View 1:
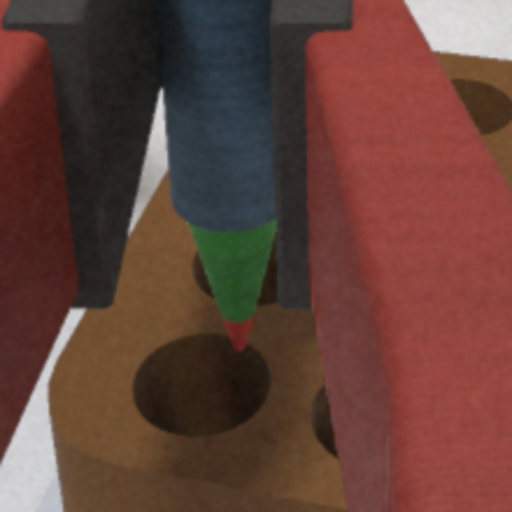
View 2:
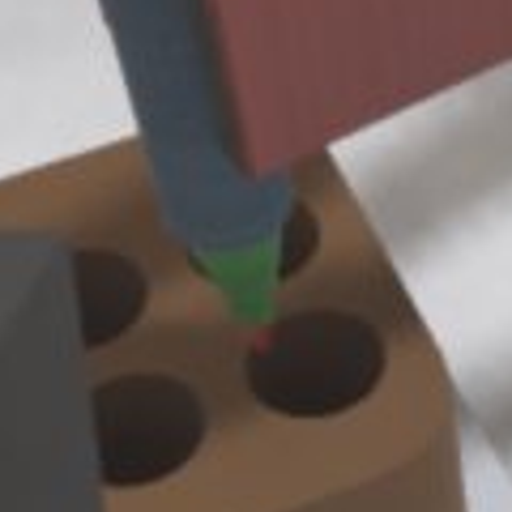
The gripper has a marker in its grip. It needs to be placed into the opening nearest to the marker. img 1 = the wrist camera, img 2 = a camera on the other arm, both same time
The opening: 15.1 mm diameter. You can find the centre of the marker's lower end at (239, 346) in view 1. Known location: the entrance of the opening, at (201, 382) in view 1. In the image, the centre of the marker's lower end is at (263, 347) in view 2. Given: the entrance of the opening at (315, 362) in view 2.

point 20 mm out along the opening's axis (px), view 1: (192, 238)
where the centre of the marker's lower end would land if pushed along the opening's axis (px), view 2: (265, 358)
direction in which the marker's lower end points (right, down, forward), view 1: [0.00, 0.88, 0.47]

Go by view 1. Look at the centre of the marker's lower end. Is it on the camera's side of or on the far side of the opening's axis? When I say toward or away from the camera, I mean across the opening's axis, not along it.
far side

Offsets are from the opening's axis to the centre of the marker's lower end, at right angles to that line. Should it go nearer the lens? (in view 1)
Yes
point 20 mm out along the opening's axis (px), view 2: (287, 231)
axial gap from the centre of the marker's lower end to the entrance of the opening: 1.6 mm
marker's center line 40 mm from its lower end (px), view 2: (191, 56)
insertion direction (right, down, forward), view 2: [0.02, 0.61, 0.79]
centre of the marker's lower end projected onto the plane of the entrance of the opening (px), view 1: (240, 357)

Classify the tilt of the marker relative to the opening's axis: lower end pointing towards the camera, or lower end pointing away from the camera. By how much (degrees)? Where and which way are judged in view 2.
0 degrees
